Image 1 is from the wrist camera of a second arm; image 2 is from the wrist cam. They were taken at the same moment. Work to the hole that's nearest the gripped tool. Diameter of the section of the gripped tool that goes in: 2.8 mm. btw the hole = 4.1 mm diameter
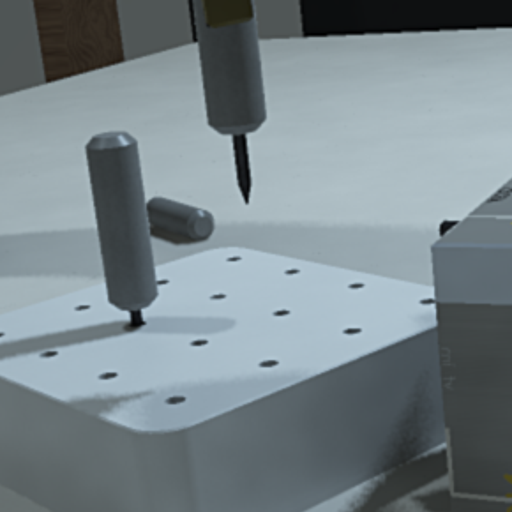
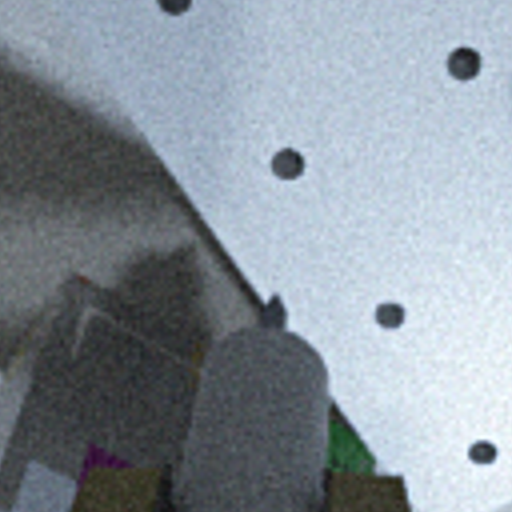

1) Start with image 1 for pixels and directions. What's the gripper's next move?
Shift the gripped tool 0.6 mm right. Then guide it straight in.
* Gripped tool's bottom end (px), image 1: [247, 204]
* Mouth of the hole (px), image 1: [268, 363]
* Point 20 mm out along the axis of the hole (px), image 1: [257, 269]
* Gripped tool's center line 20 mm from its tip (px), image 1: [235, 103]
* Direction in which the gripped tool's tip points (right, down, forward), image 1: [0.10, 0.95, 0.29]
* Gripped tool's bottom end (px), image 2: [276, 294]
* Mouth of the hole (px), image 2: [287, 164]
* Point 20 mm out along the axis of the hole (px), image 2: [279, 239]
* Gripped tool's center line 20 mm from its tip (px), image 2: [262, 403]
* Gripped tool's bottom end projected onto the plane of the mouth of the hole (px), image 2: [291, 160]
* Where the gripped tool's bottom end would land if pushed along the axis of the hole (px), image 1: [265, 363]
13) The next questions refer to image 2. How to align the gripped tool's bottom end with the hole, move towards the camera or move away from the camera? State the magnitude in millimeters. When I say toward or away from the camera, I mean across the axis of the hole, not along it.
0.6 mm away
